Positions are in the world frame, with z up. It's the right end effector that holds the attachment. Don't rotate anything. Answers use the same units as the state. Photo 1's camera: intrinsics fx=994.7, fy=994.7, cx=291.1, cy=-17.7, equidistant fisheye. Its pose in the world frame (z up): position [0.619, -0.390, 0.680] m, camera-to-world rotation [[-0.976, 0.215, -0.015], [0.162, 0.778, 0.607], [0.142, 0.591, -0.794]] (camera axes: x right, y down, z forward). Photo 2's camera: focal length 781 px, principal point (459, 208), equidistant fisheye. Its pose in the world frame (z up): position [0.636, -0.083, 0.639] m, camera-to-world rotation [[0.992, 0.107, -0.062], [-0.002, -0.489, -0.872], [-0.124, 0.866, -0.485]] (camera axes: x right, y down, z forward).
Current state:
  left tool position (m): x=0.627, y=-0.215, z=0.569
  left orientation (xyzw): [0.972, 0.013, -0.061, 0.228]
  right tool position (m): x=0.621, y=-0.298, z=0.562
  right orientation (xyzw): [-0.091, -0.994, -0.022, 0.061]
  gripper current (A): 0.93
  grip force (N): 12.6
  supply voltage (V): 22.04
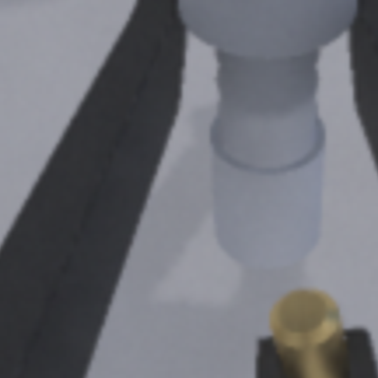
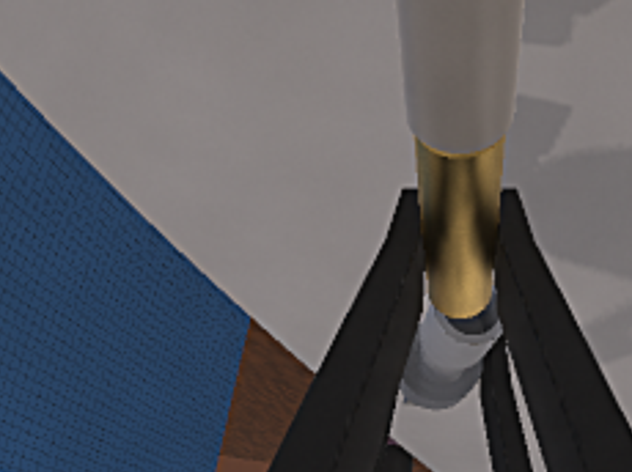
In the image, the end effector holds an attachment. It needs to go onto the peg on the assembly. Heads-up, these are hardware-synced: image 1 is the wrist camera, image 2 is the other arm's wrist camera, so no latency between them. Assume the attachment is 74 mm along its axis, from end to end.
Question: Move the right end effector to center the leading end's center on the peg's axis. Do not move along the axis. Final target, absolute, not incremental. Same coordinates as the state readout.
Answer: x=0.619, y=-0.298, z=0.567
